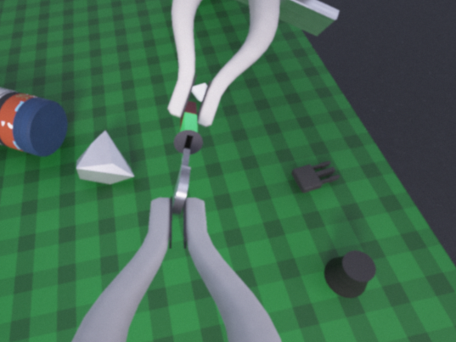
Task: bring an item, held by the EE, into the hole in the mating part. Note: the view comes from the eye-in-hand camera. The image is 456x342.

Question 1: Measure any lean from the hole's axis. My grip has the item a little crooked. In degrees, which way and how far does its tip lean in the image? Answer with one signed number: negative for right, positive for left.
-4.8°
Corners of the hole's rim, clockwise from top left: (187, 134), (193, 135), (189, 150), (183, 149)
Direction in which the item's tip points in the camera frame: [0.07, -0.65, 0.76]
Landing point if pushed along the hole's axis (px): (186, 149)
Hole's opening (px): (188, 142)
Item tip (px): (186, 151)

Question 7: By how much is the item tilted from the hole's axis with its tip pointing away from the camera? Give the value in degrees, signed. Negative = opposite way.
-3.5
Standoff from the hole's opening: 1.9 mm

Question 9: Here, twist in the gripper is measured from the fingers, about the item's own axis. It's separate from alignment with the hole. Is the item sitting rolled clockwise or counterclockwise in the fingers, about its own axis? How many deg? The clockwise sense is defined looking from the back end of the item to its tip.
10.7° clockwise
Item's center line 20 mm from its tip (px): (182, 179)

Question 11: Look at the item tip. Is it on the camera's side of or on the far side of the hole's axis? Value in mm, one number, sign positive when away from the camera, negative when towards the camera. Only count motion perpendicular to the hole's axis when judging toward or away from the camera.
3.8

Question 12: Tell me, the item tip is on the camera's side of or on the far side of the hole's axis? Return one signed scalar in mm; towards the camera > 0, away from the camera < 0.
-3.8
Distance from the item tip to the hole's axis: 3.9 mm
